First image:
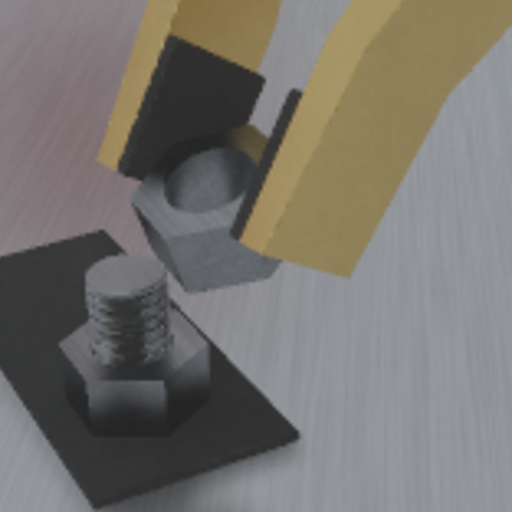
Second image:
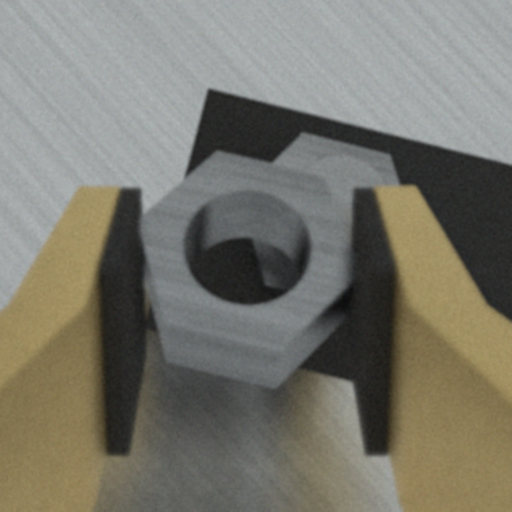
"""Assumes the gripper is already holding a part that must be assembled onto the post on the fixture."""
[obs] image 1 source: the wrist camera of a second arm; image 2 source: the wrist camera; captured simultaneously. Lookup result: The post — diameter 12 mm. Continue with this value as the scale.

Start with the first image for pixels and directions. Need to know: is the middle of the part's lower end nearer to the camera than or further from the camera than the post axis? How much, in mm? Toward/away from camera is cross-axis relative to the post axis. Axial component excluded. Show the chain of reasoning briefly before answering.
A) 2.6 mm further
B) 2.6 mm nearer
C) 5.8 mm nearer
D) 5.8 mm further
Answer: The first image: bottom at [231, 238], post at [125, 272]
The second image: bottom at [244, 290], post at [341, 202]
Let g be the gap along the axis, d the offset away from the first image's camera, and s the offset to the right in the first image
s ≈ 14.9 mm
In the first image it looks 3.2 mm out along the axis: 0.88 g + 0.48 d - 0.02 s = 3.2
In the second image it looks -2.2 mm across the axis (right is positive): 1.0 d + 0.03 s = -2.2
Solving: g = 5.4 mm, d = -2.6 mm
Answer: B

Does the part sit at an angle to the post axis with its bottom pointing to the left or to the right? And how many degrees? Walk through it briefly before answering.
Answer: Bottom at [231, 238]
10 mm back along its center line: [210, 181]
If it were straight, that would be at [228, 168]
The difference has a component of 19.6 px to the left
At about 7.7 px/mm, that's 19.6 / 7.7 = 2.5 mm
Its upper end leans asin(2.5 / 10) = 14° that way, so its bottom points to the right
Answer: 14 degrees right

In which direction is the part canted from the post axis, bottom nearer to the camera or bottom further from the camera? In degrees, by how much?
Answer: 13 degrees further

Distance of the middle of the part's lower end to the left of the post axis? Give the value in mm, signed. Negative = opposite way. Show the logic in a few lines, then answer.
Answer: Bottom at [231, 238], post at [125, 272]
Gap along the axis ≈ 5.5 mm
Pushed straight on, it lands at [232, 274]
Its miss has a component of 106.6 px to the right
Scale that way ≈ 7.16 px/mm
Offset = 106.6 / 7.16 = 14.9 mm
Answer: -14.9
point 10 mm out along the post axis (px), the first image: [119, 206]
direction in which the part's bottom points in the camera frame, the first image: [0.30, 0.57, 0.76]
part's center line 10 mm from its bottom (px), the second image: [247, 247]
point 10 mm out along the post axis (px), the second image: [354, 186]
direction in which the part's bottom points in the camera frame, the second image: [-0.03, 0.54, 0.84]
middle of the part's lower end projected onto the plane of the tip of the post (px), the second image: [241, 295]
